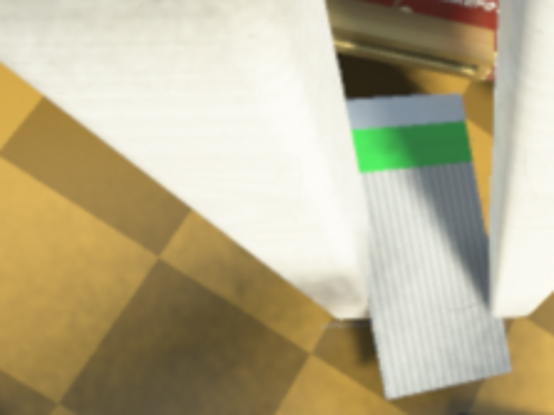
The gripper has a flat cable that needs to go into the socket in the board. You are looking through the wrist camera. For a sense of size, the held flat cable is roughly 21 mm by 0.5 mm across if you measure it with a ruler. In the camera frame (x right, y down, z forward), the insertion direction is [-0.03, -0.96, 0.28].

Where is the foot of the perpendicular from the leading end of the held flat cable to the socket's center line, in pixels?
(404, 88)
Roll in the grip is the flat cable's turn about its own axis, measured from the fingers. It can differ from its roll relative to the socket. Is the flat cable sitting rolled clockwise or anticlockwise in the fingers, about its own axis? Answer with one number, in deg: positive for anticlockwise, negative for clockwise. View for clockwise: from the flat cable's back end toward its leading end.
-31.8
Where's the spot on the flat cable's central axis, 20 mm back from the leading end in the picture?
(423, 238)
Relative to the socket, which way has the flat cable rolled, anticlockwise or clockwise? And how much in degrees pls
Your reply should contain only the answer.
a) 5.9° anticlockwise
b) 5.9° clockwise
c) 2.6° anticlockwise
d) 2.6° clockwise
b
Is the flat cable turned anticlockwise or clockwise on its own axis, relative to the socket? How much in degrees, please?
clockwise, 5.9°
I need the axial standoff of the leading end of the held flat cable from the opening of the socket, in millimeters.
5 mm
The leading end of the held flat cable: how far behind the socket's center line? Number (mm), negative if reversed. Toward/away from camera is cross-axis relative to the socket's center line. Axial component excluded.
2
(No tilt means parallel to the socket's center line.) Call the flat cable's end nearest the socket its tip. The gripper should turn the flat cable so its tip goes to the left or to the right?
So the tip goes to the right.
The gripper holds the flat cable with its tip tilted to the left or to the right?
The tip is tilted to the left.
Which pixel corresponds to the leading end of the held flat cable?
(397, 97)
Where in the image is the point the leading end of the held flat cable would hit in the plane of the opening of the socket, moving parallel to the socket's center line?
(396, 63)
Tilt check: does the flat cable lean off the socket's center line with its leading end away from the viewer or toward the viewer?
toward
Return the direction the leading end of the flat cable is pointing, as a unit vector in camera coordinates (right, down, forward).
[-0.18, -0.98, -0.05]
